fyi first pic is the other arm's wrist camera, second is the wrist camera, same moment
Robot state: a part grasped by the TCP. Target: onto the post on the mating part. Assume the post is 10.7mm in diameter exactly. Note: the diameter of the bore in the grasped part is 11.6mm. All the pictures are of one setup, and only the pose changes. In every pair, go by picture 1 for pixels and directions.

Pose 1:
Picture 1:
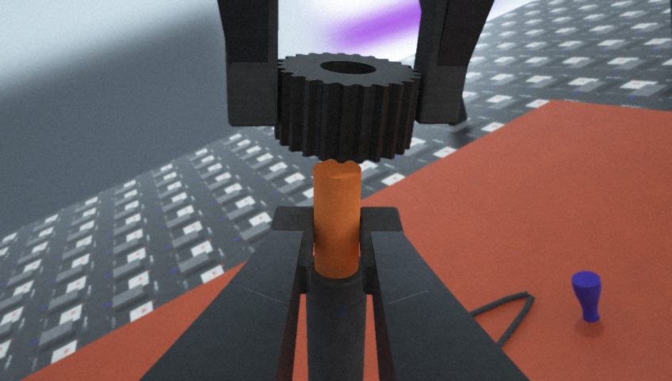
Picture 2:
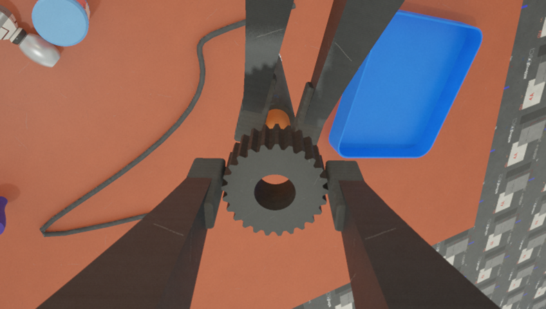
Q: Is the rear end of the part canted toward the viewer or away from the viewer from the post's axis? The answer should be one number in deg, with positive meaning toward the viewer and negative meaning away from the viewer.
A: 1
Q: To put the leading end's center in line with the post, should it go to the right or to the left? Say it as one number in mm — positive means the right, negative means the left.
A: -1.1
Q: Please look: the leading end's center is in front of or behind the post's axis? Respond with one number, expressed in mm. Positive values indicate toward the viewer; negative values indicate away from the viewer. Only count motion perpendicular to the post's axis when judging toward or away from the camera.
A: -2.1
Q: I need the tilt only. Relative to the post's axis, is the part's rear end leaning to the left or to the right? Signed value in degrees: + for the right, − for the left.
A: 4
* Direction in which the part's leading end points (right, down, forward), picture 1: [-0.07, 0.89, 0.45]

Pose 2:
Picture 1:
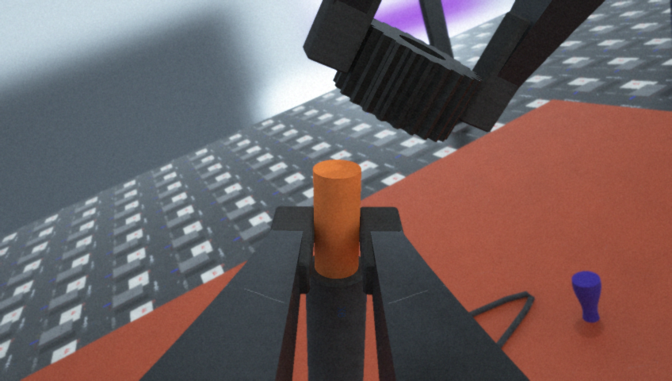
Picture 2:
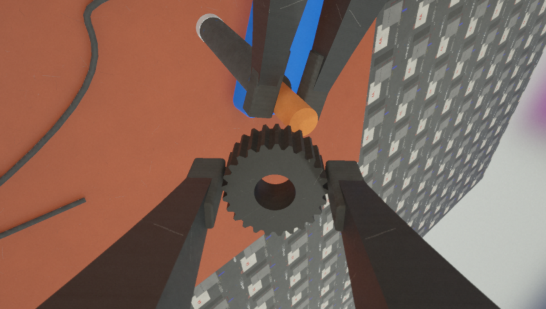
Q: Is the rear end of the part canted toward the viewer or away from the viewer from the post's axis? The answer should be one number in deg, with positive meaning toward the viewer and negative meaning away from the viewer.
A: 0
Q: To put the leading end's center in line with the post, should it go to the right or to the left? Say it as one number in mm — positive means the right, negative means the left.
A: -11.6
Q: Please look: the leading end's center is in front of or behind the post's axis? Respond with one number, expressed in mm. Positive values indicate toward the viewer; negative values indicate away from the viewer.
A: -12.0
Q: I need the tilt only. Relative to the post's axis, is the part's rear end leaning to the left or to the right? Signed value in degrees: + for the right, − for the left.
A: 25
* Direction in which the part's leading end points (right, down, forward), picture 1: [-0.42, 0.80, 0.42]

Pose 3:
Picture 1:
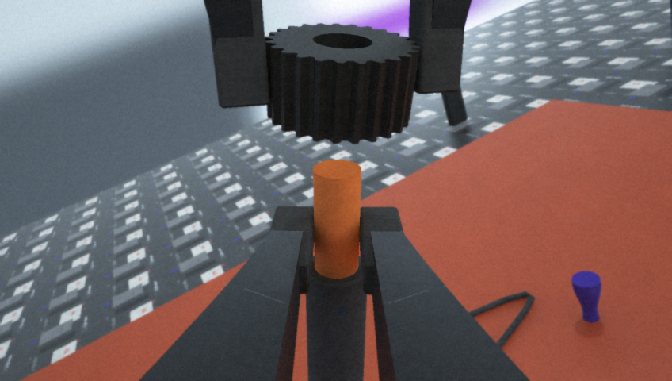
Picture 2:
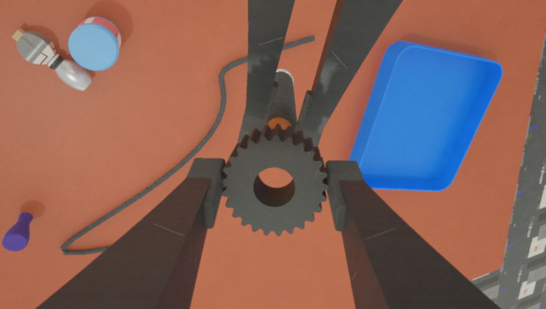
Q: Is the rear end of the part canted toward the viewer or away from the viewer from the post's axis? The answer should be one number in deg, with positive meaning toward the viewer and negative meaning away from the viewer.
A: 6
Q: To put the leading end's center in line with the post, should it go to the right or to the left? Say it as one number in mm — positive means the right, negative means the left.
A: -0.2
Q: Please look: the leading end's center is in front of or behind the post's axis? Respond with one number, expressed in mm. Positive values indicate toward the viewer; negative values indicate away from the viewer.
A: -0.3
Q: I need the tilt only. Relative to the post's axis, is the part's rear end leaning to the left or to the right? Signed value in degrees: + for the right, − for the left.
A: 3
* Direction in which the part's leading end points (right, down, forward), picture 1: [-0.05, 0.85, 0.52]

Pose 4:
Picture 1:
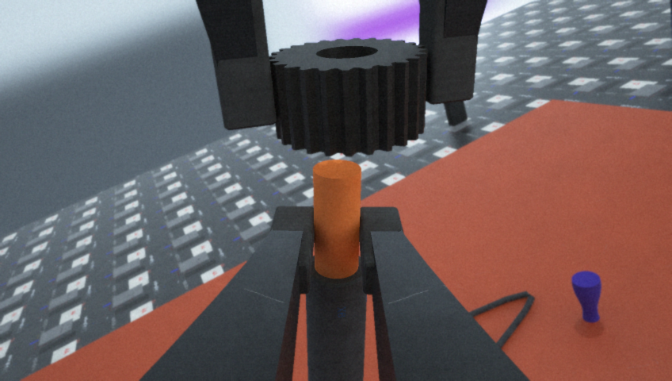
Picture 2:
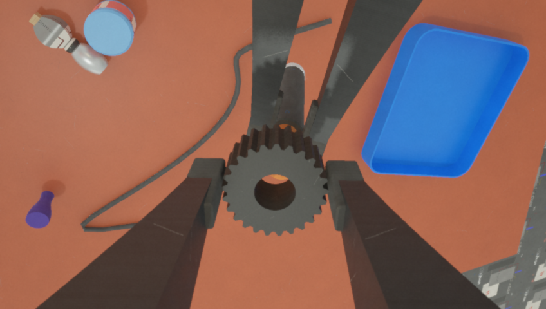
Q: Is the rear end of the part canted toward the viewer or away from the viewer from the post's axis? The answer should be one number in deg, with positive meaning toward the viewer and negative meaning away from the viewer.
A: 1
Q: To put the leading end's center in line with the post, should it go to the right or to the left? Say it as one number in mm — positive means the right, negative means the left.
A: -2.6
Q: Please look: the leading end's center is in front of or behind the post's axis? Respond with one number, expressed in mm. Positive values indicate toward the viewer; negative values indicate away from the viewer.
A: 4.6
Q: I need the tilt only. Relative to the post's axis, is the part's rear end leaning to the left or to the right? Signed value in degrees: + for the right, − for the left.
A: -3
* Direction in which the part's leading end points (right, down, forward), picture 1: [0.05, 0.89, 0.46]

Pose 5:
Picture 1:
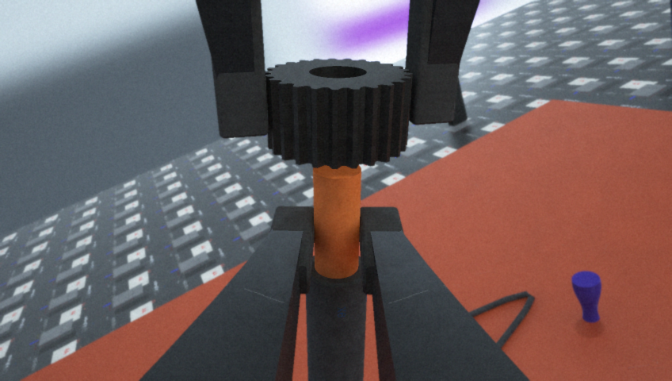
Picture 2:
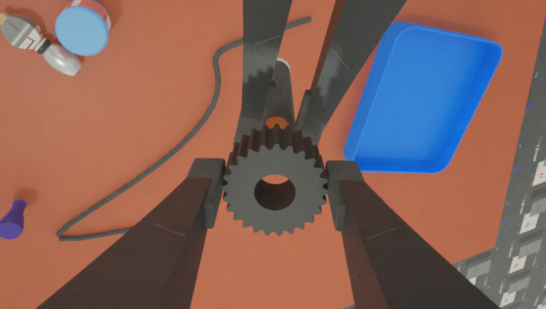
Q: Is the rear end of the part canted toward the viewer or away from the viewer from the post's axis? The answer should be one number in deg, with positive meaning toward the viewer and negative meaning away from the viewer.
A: 0
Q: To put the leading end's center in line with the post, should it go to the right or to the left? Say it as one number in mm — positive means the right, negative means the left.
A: 0.0
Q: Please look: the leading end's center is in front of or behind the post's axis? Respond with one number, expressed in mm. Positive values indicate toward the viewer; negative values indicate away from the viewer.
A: 0.0
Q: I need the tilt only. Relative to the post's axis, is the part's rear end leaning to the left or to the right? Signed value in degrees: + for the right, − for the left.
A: 0
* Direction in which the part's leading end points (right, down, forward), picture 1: [-0.01, 0.90, 0.44]
